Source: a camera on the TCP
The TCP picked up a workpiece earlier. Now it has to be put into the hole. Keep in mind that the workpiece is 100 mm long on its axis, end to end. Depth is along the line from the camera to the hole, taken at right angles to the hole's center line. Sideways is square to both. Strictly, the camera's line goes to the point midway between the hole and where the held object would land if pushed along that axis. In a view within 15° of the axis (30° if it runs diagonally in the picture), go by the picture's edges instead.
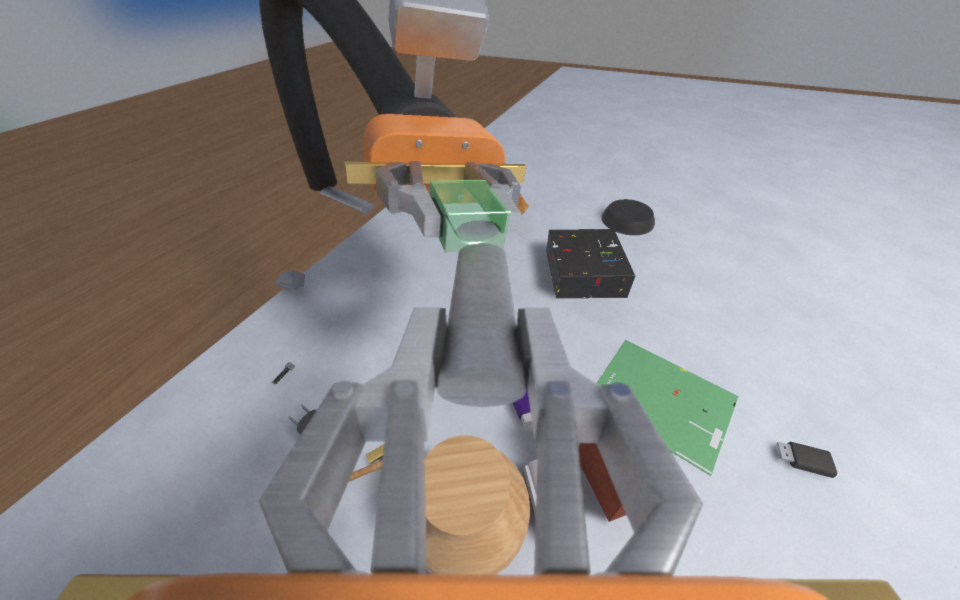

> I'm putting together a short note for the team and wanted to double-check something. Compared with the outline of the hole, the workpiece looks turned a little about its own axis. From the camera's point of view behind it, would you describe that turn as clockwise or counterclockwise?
Counterclockwise
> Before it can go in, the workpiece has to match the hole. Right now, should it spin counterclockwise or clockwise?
clockwise
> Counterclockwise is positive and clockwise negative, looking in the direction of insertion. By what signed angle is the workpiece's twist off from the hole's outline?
+5°
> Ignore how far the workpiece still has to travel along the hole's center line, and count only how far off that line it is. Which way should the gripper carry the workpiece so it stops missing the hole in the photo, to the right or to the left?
It should carry it to the right.
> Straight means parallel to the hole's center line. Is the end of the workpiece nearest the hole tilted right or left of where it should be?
right
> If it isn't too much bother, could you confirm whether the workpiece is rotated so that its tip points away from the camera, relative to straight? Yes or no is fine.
Yes
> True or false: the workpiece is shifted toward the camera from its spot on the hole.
True
